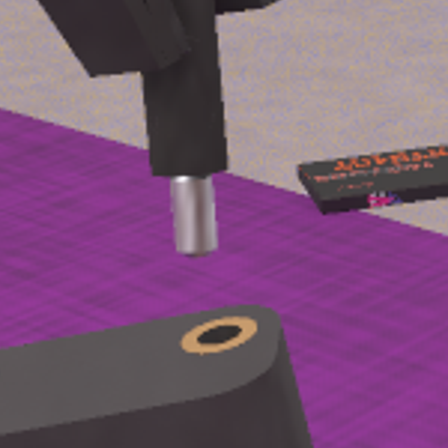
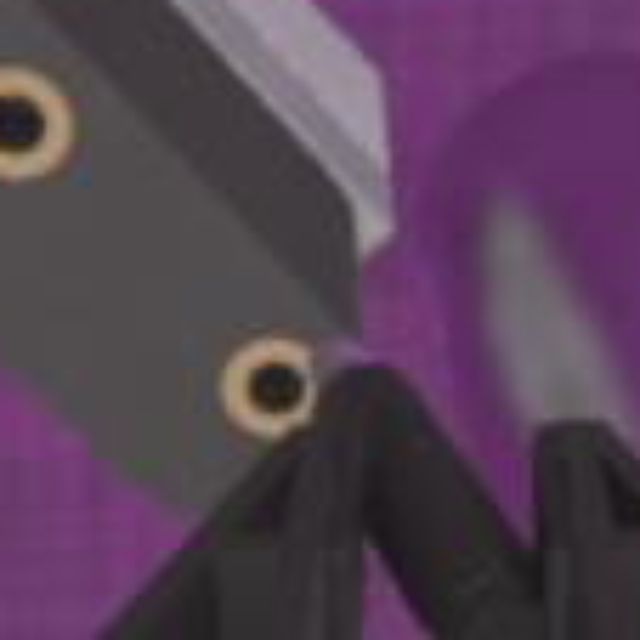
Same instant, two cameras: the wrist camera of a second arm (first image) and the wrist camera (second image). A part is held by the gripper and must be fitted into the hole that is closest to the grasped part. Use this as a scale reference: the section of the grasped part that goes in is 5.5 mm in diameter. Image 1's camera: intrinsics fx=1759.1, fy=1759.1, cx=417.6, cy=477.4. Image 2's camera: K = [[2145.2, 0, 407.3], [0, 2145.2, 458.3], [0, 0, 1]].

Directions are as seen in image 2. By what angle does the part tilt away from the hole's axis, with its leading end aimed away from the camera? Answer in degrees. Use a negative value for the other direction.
2
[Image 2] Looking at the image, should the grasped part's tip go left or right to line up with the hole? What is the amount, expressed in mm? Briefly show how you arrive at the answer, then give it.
Leading end at (331, 363), hole at (276, 388)
Gap along the axis ≈ 8.2 mm
Pushed straight in, it lands at (330, 325)
Its miss has a component of 54.9 px right
Scale that way ≈ 10.51 px/mm
Offset = 54.9 / 10.51 = 5.2 mm
=> Left, 5.2 mm
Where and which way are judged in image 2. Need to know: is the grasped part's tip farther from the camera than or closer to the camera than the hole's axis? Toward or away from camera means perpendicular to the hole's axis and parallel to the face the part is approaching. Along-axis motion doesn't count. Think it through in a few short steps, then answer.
Image 2: leading end at (331, 363), hole at (276, 388)
Image 1: leading end at (197, 254), hole at (219, 335)
Let g be the gap along the axis, d the offset away from image 2's camera, and s the offset to the right in image 2
s ≈ 5.2 mm
In image 2 it looks -2.4 mm out along the axis: 0.45 g + 0.89 d - 0.03 s = -2.4
In image 1 it looks 10.9 mm out along the axis: 0.92 g - 0.31 d + 0.24 s = 10.9
Solving: g = 8.2 mm, d = -6.7 mm
=> Closer
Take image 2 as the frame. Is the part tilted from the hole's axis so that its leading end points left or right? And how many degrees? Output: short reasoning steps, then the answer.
Leading end at (331, 363)
30 mm back along its center line: (428, 515)
If it were straight, that would be at (336, 530)
The difference has a component of 91.6 px right
At about 12.63 px/mm, that's 91.6 / 12.63 = 7.3 mm
Its rear end leans asin(7.3 / 30) = 14° that way, so its leading end points left
=> Left, 14 degrees
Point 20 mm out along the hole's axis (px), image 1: (179, 191)
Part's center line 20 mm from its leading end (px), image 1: (183, 100)
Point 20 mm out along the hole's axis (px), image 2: (273, 490)
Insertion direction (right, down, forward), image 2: [-0.04, -0.48, 0.88]
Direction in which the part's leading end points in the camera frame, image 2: [-0.28, -0.44, 0.85]
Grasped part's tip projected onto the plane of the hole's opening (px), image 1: (213, 311)
